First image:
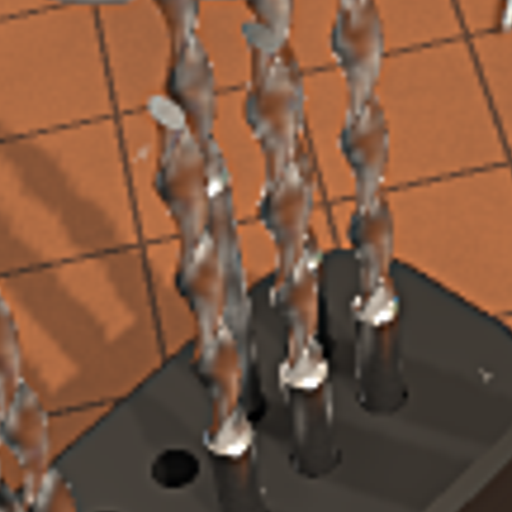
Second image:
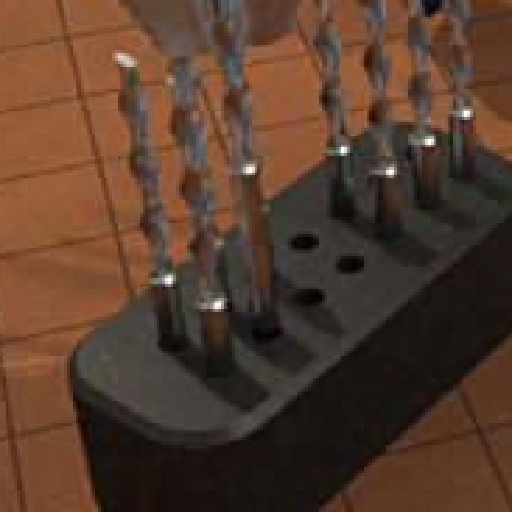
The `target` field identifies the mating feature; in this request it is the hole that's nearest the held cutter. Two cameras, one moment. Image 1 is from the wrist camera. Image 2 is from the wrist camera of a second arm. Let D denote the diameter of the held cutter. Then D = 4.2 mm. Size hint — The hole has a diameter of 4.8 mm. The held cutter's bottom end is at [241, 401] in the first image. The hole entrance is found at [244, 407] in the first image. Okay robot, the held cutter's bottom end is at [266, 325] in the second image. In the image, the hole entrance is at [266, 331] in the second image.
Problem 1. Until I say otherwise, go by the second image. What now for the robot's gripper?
It's lined up and straight, so guide it straight in.
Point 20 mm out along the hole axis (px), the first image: [219, 268]
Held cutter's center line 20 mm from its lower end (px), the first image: [218, 260]
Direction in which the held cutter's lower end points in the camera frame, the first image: [0.13, 0.50, 0.86]
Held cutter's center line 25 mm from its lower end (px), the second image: [247, 194]
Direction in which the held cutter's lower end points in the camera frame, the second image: [0.04, 0.81, 0.58]
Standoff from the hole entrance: 0.0012 m
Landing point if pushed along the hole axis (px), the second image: [266, 331]
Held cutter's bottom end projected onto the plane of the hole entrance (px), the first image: [243, 408]
